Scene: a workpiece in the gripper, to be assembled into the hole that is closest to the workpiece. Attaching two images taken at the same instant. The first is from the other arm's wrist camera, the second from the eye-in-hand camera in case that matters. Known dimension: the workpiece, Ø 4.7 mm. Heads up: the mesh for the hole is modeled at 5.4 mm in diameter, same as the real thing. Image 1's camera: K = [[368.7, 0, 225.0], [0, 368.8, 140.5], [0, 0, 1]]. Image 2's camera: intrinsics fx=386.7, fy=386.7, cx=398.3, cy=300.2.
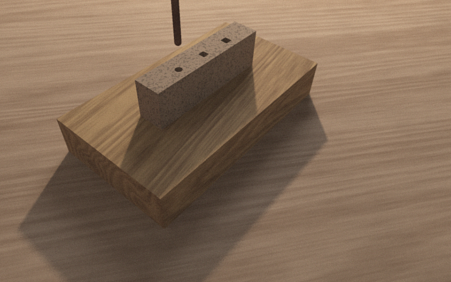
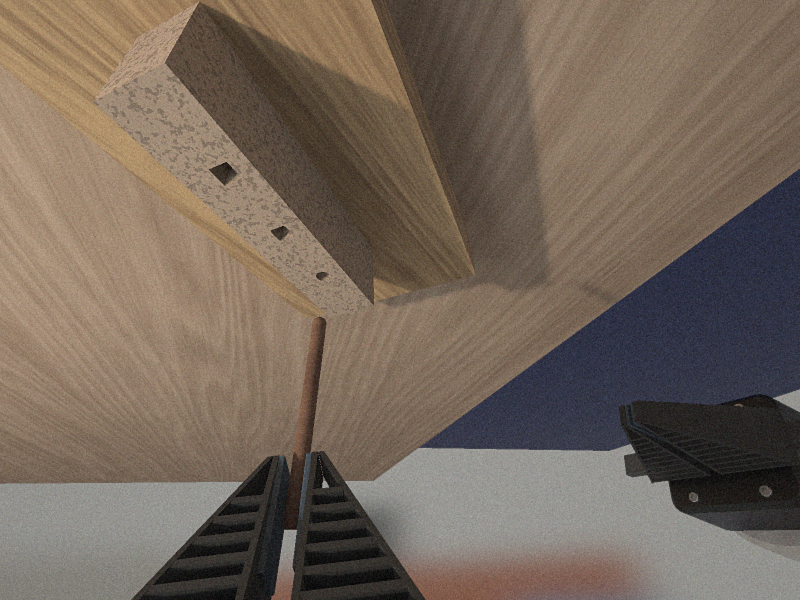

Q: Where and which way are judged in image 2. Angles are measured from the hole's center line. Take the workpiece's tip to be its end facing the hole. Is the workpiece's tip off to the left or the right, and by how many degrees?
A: The right, 3°
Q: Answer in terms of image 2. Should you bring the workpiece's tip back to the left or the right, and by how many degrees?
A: The left, 3°
